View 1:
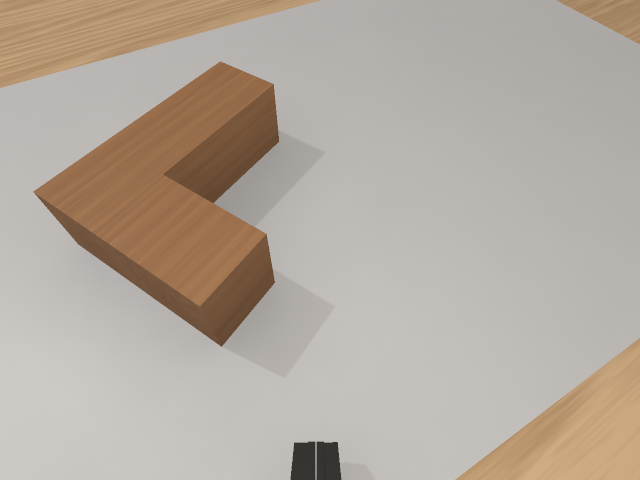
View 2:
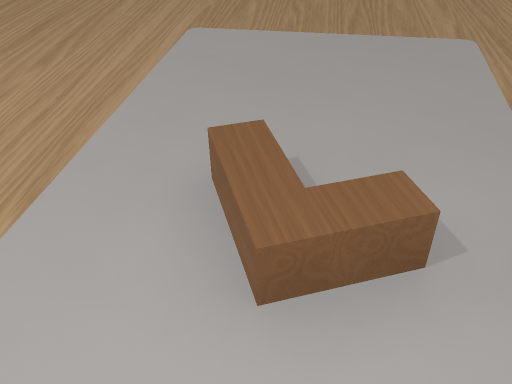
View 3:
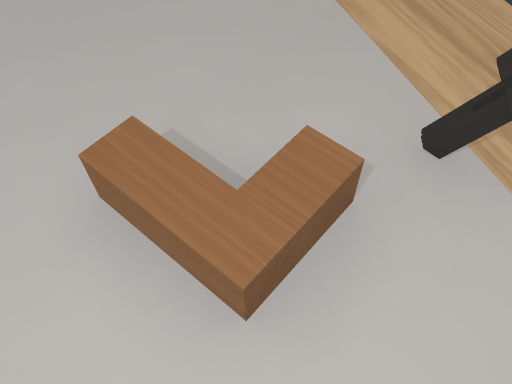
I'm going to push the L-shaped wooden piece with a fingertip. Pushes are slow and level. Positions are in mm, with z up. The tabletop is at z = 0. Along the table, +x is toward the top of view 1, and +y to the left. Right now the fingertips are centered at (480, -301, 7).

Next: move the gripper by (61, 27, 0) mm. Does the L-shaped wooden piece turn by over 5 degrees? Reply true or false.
false
